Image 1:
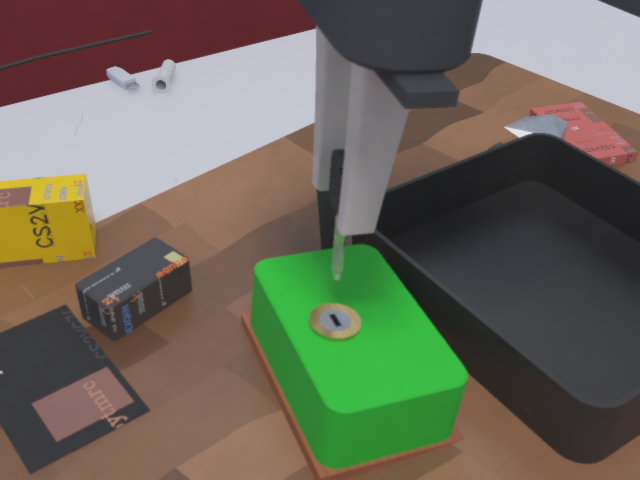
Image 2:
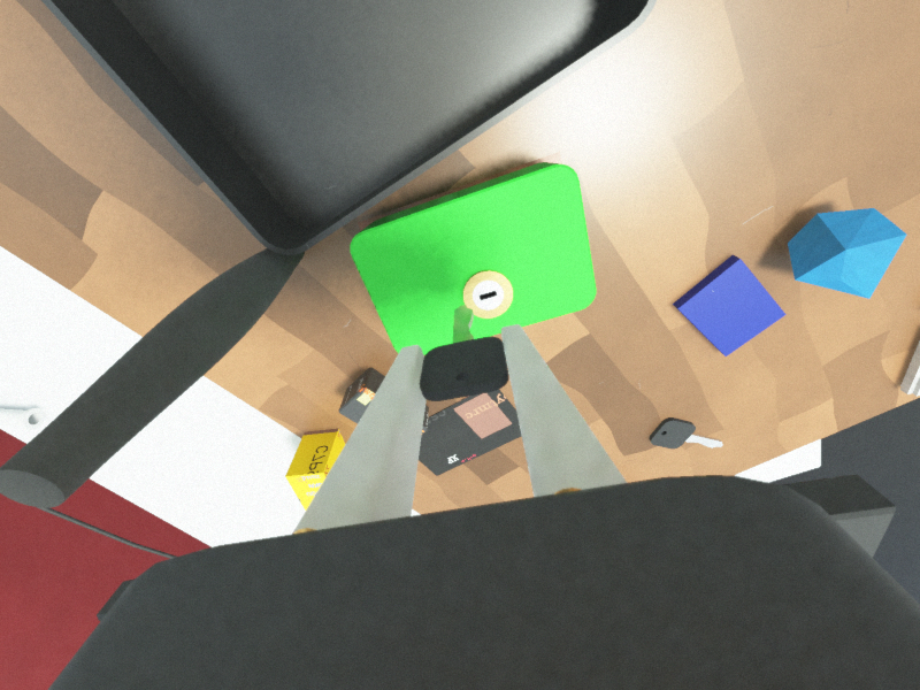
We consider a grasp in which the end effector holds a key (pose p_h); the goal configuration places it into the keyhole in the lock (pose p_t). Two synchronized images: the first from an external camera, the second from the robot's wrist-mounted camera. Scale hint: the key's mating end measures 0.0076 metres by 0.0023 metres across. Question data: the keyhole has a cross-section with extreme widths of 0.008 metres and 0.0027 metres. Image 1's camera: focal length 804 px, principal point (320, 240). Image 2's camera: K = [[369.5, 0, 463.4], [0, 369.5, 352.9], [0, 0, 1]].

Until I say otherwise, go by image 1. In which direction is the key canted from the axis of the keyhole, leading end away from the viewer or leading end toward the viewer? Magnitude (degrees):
0°
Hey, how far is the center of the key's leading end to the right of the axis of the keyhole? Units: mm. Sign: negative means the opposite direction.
-2.2
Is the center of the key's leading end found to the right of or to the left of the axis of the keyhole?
Left
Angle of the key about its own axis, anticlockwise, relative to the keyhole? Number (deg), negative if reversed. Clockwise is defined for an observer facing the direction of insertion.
-5
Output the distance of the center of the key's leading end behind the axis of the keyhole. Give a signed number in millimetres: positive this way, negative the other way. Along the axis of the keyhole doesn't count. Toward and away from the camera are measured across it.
10.5
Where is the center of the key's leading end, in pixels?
(336, 278)
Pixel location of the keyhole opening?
(335, 320)
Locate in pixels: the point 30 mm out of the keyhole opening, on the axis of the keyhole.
(343, 263)
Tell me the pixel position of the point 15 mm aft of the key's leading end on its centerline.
(338, 249)
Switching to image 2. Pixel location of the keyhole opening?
(488, 295)
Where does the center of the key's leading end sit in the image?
(464, 307)
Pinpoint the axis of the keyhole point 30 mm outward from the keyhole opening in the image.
(492, 322)
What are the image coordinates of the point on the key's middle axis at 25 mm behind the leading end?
(463, 336)
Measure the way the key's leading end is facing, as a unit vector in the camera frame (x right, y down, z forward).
[0.00, -0.52, 0.86]
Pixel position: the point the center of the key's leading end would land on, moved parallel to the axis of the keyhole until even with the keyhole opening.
(464, 295)
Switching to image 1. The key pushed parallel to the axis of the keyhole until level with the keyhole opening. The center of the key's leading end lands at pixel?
(332, 303)
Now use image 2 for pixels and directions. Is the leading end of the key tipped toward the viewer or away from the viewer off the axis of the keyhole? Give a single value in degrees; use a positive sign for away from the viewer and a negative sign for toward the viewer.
-3
